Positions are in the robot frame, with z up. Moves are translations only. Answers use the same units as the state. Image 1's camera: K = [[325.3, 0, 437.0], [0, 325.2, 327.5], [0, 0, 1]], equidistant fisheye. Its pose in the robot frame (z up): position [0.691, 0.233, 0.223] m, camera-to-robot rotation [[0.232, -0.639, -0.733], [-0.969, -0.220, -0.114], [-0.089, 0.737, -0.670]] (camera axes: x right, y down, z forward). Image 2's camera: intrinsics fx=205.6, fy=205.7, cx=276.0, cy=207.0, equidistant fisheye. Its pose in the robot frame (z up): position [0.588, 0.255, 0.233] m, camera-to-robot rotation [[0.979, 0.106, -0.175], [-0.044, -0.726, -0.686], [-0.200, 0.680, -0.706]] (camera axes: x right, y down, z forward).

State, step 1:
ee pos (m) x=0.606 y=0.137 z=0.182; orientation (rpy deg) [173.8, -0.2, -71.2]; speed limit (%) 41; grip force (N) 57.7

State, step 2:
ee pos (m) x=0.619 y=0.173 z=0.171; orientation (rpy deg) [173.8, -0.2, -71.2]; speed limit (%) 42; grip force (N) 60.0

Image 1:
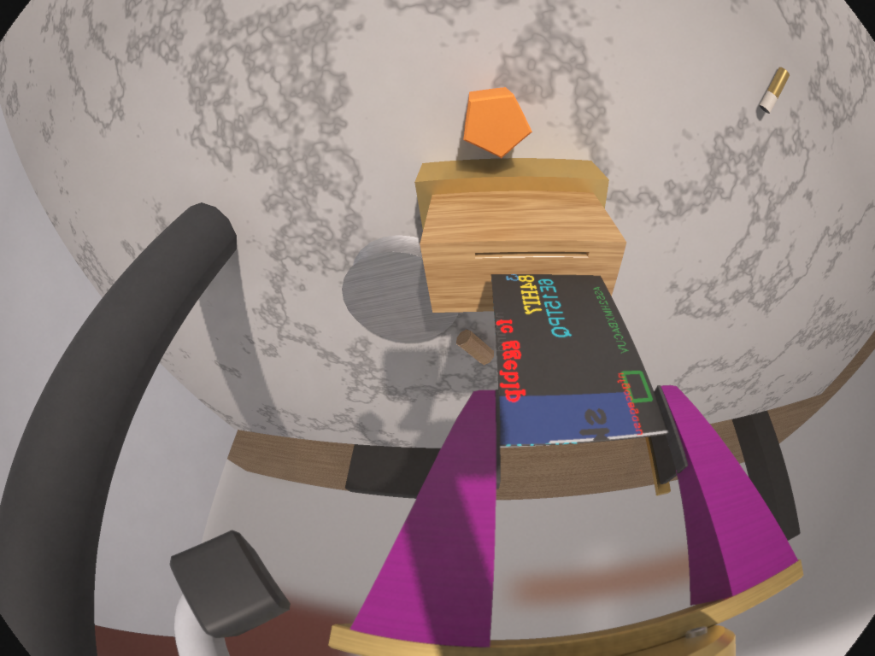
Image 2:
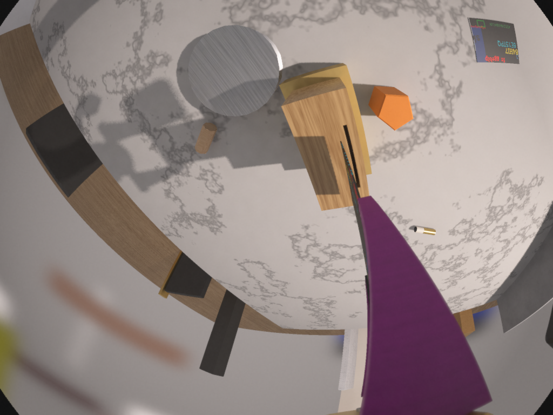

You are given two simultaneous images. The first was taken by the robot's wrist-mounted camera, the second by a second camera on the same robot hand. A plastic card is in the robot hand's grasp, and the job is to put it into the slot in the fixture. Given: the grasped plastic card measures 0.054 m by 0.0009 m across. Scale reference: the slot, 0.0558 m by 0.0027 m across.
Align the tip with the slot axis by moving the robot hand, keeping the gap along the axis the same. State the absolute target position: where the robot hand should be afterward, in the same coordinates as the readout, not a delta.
x=0.623 y=0.181 z=0.171
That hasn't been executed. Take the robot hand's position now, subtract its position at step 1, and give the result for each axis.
x=0.013 y=0.036 z=-0.011
